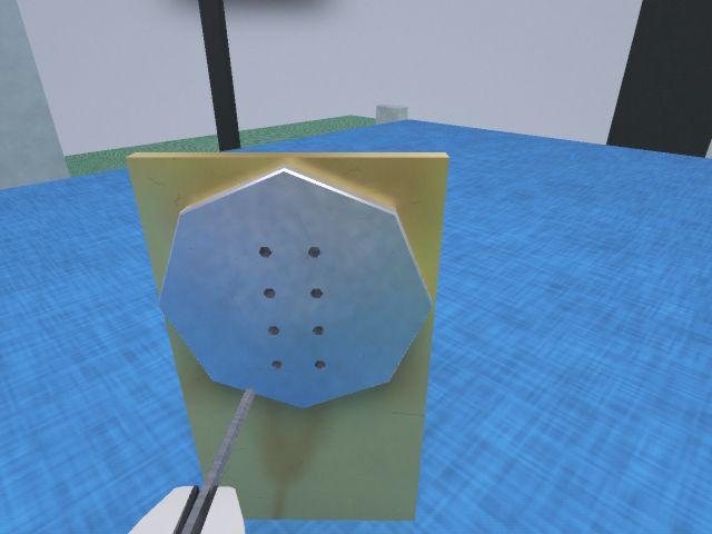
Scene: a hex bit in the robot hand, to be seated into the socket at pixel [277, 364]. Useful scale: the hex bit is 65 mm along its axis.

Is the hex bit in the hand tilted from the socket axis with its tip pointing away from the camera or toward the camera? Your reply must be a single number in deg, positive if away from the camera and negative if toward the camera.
8.3

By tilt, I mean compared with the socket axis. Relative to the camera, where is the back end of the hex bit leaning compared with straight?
Toward the camera

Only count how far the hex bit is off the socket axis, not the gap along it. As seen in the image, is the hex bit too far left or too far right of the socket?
Too far left

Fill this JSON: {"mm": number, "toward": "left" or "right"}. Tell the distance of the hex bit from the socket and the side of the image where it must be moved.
{"mm": 5.7, "toward": "right"}

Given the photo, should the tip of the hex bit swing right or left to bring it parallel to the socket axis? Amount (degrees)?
Left, 3.3 degrees

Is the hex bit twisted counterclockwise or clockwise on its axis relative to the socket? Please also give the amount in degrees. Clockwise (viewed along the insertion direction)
Can't tell exactly from this view: probably between 7.0 degrees clockwise and 25.0 degrees counterclockwise. I'd look again from closer, or from another side.
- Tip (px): (250, 392)
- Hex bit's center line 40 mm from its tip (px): (202, 502)
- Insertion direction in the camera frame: [0.01, -0.45, 0.89]
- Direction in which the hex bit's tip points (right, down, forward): [0.02, -0.31, 0.95]
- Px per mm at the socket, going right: 3.0
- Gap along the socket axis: 14.2 mm
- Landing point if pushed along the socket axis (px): (259, 362)
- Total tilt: 9.0 degrees
